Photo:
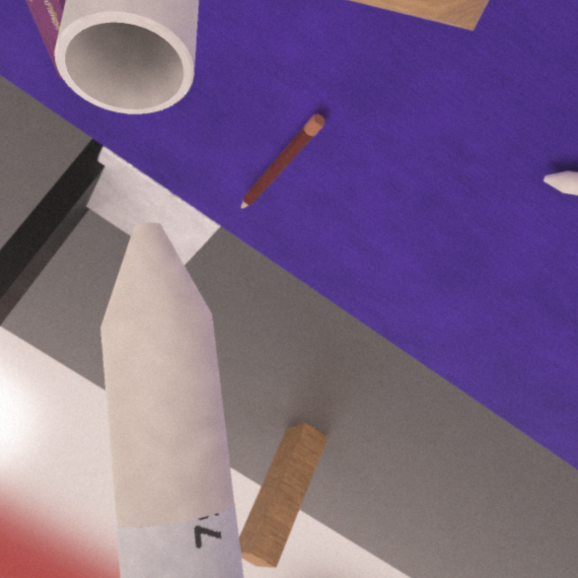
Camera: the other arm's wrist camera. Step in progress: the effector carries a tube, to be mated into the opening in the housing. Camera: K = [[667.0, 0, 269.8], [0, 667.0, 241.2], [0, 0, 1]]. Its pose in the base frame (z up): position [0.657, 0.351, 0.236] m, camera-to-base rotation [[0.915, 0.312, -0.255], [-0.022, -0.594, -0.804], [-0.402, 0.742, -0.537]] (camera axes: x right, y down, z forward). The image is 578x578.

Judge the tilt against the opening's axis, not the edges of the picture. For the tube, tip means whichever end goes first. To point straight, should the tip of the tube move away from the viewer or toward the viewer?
away

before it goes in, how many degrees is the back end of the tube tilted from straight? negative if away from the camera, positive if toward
-16°

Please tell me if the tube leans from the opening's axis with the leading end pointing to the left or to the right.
left

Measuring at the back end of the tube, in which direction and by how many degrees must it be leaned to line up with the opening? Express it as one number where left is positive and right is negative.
+11°

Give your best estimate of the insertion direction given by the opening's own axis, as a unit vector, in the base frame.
[-0.41, 0.09, -0.91]

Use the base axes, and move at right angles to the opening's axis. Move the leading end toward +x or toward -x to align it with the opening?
-x

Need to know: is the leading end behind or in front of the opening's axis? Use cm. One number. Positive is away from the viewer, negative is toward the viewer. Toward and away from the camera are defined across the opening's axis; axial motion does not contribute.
0.18

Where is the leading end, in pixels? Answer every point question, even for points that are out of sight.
(147, 226)

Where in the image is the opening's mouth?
(125, 69)

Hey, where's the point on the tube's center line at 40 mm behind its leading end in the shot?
(181, 558)

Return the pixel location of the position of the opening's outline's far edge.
(121, 108)

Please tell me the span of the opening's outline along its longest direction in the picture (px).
120 px

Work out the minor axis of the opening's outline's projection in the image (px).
84 px

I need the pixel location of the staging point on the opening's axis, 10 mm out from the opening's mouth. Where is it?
(117, 121)

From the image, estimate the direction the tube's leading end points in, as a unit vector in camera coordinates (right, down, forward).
[-0.14, -0.97, 0.22]

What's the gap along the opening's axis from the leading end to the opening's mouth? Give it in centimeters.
2.52 cm

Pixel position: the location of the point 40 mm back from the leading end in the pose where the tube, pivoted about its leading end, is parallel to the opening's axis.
(113, 570)

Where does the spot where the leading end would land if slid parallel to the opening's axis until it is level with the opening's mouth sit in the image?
(161, 83)

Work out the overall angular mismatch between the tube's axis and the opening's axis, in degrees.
20°
